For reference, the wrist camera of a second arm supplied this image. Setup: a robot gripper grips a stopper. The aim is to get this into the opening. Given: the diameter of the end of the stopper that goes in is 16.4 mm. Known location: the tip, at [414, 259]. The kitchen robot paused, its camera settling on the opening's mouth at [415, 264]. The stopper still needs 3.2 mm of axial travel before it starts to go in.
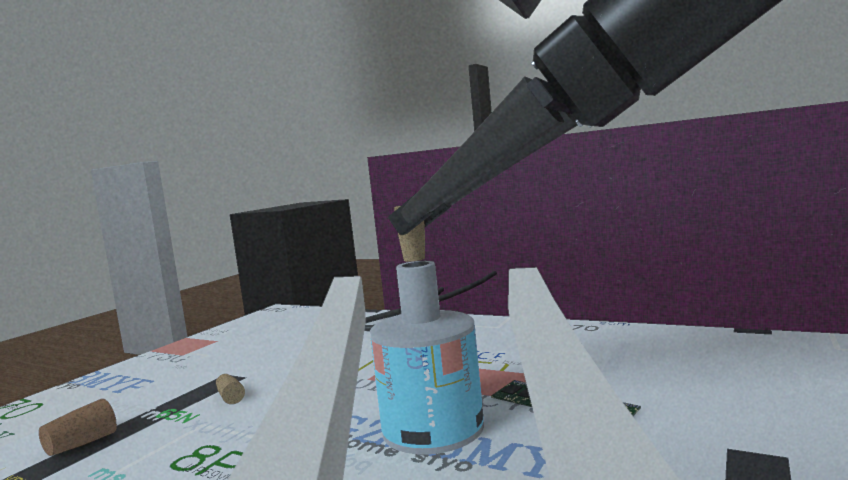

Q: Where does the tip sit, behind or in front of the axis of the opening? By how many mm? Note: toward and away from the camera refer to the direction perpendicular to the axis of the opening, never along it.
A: Hard to tell from this view: probably between 5 mm in front and 10 mm behind. I'd look again from closer, or from another side.
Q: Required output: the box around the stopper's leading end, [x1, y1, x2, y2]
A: [404, 257, 424, 261]
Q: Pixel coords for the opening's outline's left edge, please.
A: [401, 266]
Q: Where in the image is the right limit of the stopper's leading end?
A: [424, 258]
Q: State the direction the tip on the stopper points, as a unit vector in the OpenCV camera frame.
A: [0.11, 0.98, 0.14]
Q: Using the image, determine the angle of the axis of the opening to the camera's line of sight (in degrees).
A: 80
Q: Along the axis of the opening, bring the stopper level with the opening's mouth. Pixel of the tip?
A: [415, 264]
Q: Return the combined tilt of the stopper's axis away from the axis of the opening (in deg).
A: 0
